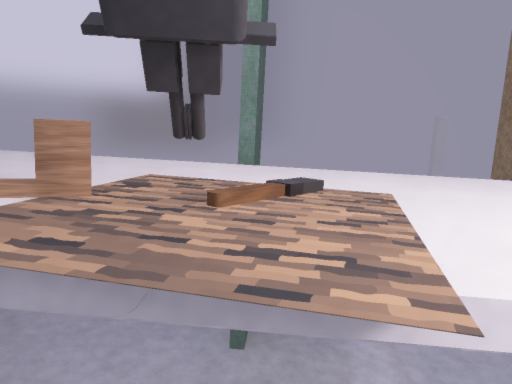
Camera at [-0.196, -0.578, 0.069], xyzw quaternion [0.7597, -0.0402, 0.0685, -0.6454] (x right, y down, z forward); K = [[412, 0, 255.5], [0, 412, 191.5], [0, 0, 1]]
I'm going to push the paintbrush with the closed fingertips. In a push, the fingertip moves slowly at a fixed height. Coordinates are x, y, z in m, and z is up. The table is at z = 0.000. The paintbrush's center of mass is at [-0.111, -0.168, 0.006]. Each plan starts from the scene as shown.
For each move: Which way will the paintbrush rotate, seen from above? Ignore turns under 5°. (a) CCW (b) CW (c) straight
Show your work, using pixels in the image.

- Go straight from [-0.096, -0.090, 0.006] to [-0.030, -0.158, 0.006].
Center of mass: [275, 189]
Path: [274, 179] to [346, 190]
Looking along the push, its line passes 0.065 m left of the center of mass.
Pushing on the left turns it clockwise.
Answer: b

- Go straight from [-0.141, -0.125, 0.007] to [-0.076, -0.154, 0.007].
Center of mass: [275, 189]
Path: [241, 182] to [304, 187]
Looking along the push, its line passes 0.027 m left of the center of mass.
Pushing on the left turns it clockwise.
Answer: b

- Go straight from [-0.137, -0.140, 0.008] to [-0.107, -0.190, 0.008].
Center of mass: [275, 189]
Path: [246, 182] to [283, 190]
Looking along the push, its line passes 0.008 m right of the center of mass.
Pushing on the right turns it counterclockwise.
Answer: a

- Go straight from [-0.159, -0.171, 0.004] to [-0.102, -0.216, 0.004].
Center of mass: [275, 189]
Path: [228, 190] to [294, 199]
Looking along the push, its line passes 0.032 m right of the center of mass.
Pushing on the right turns it counterclockwise.
Answer: a

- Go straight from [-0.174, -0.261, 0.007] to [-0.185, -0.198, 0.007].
Center of mass: [275, 189]
Path: [218, 204] to [203, 191]
Looking along the push, its line passes 0.078 m left of the center of mass.
Pushing on the left turns it clockwise.
Answer: b

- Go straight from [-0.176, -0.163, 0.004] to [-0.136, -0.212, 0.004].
Center of mass: [275, 189]
Path: [211, 188] to [257, 198]
Looking along the push, its line passes 0.048 m right of the center of mass.
Pushing on the right turns it counterclockwise.
Answer: a
